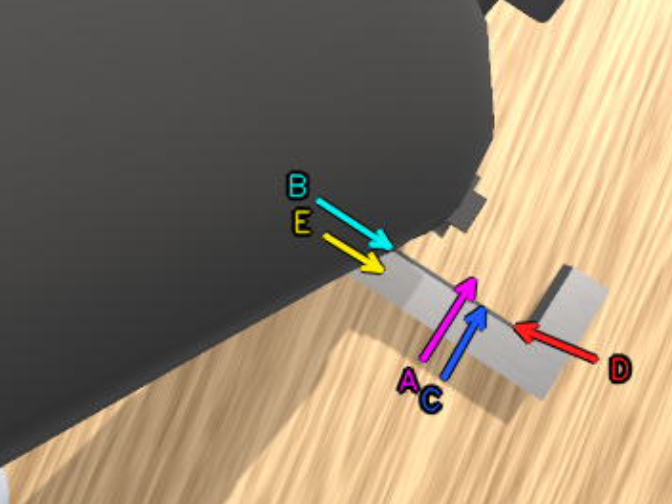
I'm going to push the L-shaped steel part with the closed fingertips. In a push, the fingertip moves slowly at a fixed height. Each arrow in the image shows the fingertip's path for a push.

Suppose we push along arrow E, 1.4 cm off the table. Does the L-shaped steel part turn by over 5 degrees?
No
